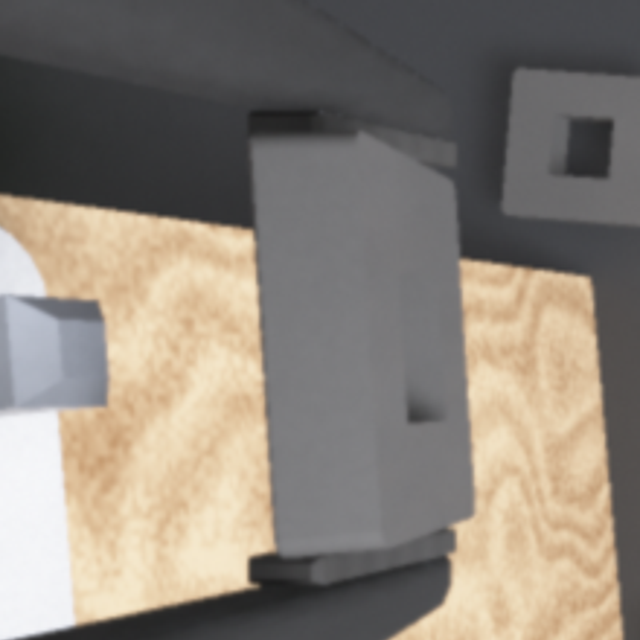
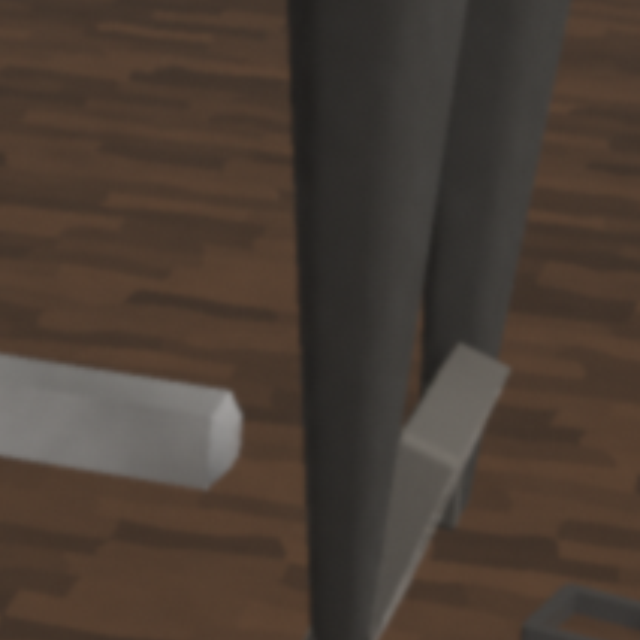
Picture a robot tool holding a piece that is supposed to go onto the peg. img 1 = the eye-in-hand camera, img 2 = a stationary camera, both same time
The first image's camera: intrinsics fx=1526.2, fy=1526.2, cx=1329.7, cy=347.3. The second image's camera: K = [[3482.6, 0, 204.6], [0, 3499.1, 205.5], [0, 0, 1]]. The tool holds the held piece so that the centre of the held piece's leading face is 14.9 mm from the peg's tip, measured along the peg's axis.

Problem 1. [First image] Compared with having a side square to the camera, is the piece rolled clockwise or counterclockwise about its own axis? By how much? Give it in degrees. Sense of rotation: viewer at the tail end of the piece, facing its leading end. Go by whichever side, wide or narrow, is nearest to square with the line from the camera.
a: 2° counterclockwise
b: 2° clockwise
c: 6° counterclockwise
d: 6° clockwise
b
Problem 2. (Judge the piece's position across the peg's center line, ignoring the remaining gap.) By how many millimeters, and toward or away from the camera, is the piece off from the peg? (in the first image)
2.6 mm away from the camera.
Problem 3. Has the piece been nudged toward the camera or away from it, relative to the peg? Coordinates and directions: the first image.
Away from it
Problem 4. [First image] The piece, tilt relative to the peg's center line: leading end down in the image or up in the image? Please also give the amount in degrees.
Up, 3°
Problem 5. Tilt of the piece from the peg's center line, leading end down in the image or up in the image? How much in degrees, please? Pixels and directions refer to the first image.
Up, 3°
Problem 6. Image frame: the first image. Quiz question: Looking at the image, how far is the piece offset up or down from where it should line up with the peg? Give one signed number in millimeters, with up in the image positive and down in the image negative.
-1.7 mm
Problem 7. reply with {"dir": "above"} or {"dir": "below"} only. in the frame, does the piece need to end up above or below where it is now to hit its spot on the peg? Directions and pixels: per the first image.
{"dir": "above"}
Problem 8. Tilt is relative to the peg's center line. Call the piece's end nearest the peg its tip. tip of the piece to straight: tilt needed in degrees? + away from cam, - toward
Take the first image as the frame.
+18°
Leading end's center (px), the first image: [326, 350]
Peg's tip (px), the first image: [84, 349]
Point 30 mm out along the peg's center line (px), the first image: [515, 307]
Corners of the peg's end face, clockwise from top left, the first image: [57, 319], [105, 321], [109, 378], [62, 378]
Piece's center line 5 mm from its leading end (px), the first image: [406, 345]
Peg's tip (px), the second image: [235, 442]
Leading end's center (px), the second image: [376, 498]
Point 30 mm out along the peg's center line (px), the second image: [532, 491]
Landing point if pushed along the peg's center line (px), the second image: [229, 474]
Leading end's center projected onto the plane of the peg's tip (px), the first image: [117, 370]
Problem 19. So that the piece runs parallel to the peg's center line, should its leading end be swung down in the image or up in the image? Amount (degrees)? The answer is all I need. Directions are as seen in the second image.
Down, 17°
